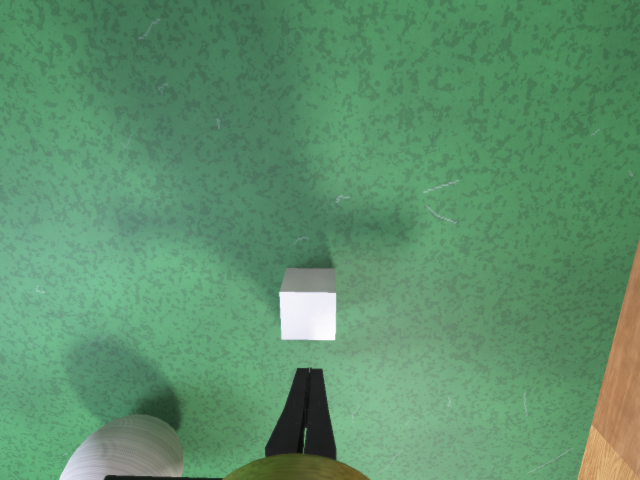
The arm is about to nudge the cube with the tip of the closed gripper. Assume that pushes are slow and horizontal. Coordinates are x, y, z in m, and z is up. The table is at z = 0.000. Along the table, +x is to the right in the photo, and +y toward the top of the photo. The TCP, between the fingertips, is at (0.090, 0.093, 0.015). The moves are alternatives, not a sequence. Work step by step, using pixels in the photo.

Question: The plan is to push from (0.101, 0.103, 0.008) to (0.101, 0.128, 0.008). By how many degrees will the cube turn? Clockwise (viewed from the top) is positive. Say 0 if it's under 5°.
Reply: Center of mass: (309, 302)
Path: (332, 350) to (333, 308)
Looking along the push, its line passes 0.012 m right of the center of mass.
Pushing on the right turns it counterclockwise.
Answer: -22

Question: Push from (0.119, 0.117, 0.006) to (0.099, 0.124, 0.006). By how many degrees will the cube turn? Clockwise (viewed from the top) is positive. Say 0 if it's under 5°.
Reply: Center of mass: (309, 302)
Path: (367, 327) to (328, 313)
Looking along the push, its line passes 0.006 m left of the center of mass.
Pushing on the left turns it clockwise.
Answer: 7

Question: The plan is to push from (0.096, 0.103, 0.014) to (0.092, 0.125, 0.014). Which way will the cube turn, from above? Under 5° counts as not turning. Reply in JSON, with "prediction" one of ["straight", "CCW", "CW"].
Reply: Center of mass: (309, 302)
Path: (323, 358) to (313, 321)
The line of the push goes through the center of mass.
That leaves almost no lever to turn it.
Answer: {"prediction": "straight"}

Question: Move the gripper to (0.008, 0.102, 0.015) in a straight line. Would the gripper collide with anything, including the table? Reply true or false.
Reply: Path of the gripper's tip: (309, 375) to (145, 359)
Height above the table: 0.015 m to 0.015 m
Nothing is in the way.
Answer: false

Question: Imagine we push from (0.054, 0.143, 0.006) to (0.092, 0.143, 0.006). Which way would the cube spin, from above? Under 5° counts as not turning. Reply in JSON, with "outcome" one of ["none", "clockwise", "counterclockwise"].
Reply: Center of mass: (309, 302)
Path: (235, 277) to (314, 278)
Looking along the push, its line passes 0.009 m left of the center of mass.
Pushing on the left turns it clockwise.
Answer: {"outcome": "clockwise"}

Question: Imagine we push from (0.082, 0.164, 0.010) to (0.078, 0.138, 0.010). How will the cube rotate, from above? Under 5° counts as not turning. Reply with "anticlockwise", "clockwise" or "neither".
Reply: Center of mass: (309, 302)
Path: (290, 240) to (285, 293)
Looking along the push, its line passes 0.012 m right of the center of mass.
Pushing on the right turns it counterclockwise.
Answer: anticlockwise

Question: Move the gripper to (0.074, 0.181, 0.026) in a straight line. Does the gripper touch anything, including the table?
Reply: Path of the gripper's tip: (309, 375) to (264, 211)
Height above the table: 0.015 m to 0.026 m
After 0.024 m, a finger hits the cube at (305, 338).
Answer: Yes.
